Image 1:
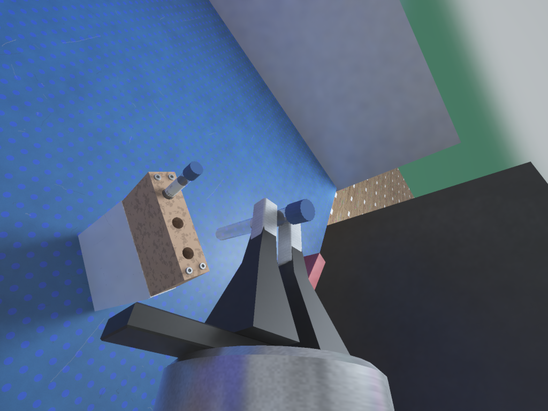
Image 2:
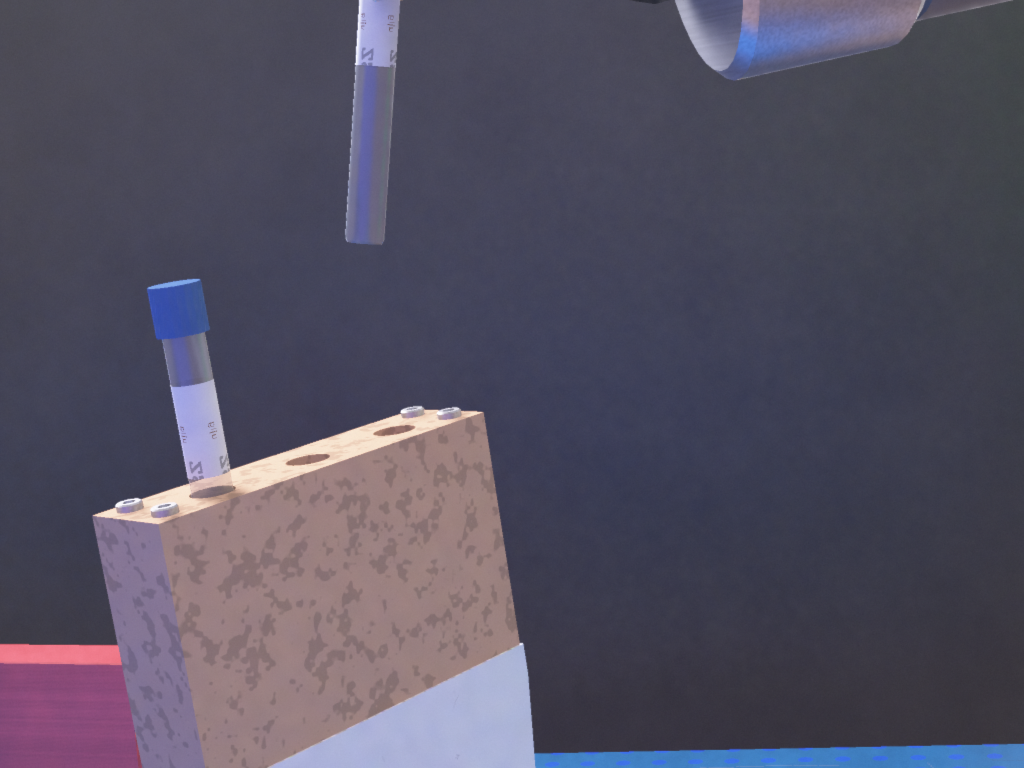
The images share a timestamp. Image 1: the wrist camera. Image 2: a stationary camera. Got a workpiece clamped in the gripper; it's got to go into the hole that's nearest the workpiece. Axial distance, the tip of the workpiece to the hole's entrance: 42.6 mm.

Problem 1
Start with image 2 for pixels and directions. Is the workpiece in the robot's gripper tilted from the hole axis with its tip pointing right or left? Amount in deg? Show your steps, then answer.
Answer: Tip at (364, 242)
50 mm back along its center line: (379, 12)
If it were straight, that would be at (326, 13)
The difference has a component of 52.2 px right
At about 4.64 px/mm, that's 52.2 / 4.64 = 11.3 mm
Its rear end leans asin(11.3 / 50) = 13° that way, so its tip points left
So: left, 13°
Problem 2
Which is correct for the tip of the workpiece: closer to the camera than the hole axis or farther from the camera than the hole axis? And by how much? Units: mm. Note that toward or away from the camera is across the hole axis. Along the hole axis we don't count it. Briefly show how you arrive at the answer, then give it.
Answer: Image 2: tip at (364, 242), hole at (394, 430)
Image 1: tip at (220, 234), hole at (188, 253)
Let g be the gap along the axis, d the offset away from image 2's camera, and s the offset to the right in image 2
s ≈ 0.3 mm
In image 2 it looks 41.9 mm out along the axis: 0.98 g + 0.19 d = 41.9
In image 1 it looks 0.1 mm across the axis (down is positive): 0.81 d + 0.59 s = 0.1
Solving: g = 42.8 mm, d = -0.1 mm
So: closer, 0.1 mm
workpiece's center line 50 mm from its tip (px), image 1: (269, 220)
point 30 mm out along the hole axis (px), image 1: (210, 240)
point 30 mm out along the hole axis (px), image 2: (372, 299)
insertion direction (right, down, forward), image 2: [0.15, 0.97, 0.17]
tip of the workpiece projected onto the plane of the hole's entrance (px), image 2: (395, 430)
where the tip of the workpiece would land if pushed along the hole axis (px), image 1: (188, 253)
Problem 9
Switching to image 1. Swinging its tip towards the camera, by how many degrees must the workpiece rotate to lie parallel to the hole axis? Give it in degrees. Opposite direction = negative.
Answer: 10
